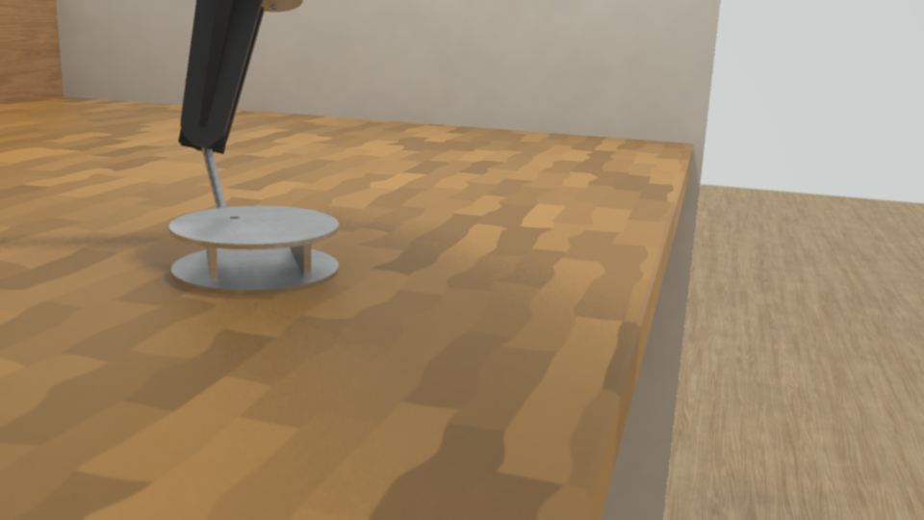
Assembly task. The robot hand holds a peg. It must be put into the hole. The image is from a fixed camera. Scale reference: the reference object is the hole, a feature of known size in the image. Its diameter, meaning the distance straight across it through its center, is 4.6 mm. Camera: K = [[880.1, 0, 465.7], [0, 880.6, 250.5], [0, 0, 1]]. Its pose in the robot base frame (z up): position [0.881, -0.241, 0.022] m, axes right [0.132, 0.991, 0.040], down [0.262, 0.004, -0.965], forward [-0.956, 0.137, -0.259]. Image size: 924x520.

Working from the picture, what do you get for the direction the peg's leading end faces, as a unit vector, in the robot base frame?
[0.30, 0.24, -0.92]
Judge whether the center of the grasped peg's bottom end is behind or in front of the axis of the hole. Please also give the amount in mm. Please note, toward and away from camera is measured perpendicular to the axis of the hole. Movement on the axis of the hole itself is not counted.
3.4 mm behind
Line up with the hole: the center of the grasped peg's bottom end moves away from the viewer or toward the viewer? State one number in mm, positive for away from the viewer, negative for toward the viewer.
-3.4
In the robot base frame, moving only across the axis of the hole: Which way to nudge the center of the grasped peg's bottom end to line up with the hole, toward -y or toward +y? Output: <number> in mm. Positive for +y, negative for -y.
+5.9
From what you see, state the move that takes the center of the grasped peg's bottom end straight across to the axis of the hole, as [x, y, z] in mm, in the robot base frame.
[2.7, 5.9, 0.0]
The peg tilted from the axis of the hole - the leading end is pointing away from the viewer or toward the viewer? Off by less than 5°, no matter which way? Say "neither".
toward
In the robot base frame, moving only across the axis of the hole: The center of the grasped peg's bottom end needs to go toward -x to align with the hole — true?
no
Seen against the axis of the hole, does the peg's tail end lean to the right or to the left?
left
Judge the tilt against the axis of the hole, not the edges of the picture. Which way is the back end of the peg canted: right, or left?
It's canted left.
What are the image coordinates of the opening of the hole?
(234, 217)
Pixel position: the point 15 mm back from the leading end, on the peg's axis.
(213, 175)
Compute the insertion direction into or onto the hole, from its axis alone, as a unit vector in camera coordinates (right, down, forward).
[-0.04, 0.97, 0.26]
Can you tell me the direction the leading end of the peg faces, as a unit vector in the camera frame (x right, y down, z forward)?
[0.24, 0.97, -0.01]
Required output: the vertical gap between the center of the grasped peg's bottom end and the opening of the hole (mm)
3.8
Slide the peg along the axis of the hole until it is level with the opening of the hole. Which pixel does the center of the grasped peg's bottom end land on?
(221, 216)
